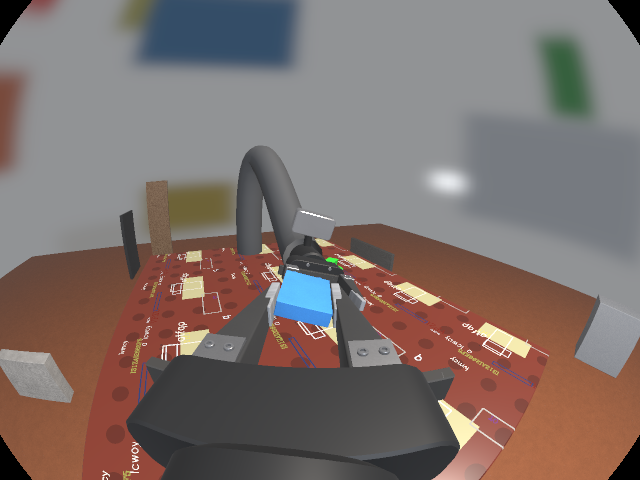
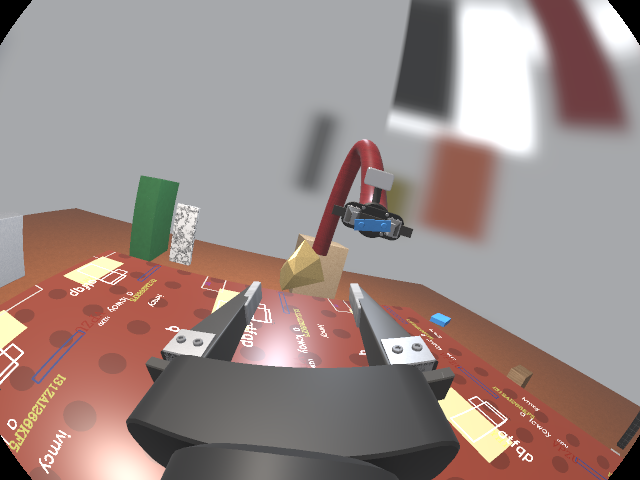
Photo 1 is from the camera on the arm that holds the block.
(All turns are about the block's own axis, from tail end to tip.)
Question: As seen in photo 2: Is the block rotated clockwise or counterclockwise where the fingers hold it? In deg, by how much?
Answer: 14° counterclockwise
